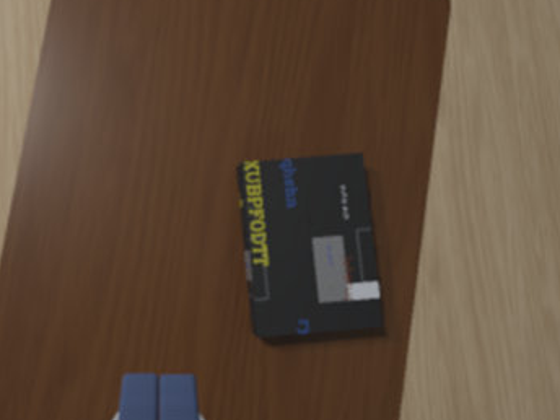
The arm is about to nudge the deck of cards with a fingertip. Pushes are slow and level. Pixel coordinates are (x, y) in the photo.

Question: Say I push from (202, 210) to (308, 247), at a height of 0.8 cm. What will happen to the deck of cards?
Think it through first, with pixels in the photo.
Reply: In the photo, it goes mostly right.
The center of mass is at (306, 244).
The push's line passes through the center of mass.
Pushing right, through the center of mass, slides it with almost no turn.
Answer: It slides along with almost no turn.
